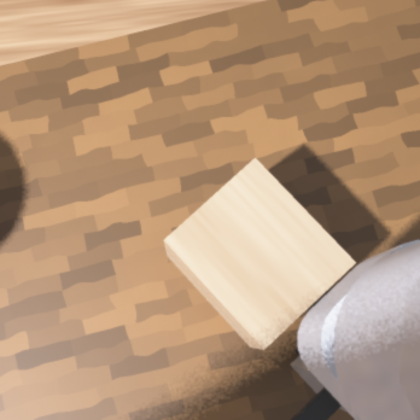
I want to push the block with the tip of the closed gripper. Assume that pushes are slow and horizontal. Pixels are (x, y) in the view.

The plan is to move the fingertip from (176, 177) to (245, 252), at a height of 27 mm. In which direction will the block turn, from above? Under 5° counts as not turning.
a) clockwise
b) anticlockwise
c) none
c
